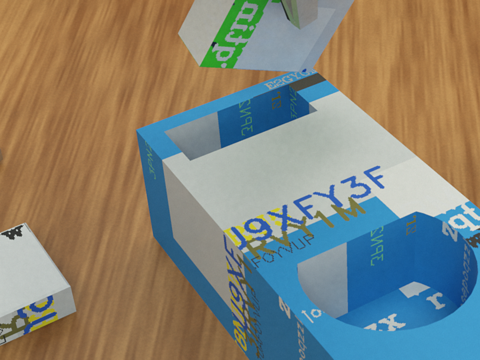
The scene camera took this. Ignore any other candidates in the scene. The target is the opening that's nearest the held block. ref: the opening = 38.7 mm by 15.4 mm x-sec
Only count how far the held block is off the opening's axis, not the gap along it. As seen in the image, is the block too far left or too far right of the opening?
Too far right

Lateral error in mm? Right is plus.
2 mm

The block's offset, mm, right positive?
2 mm

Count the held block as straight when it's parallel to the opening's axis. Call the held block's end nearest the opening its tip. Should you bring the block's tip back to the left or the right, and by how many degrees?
The right, 30°

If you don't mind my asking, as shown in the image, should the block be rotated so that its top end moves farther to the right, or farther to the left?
Its top end should move 30° farther to the left.

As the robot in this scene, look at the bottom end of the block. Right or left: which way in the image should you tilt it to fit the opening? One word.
right

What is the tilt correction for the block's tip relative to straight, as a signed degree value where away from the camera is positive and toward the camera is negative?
-2°
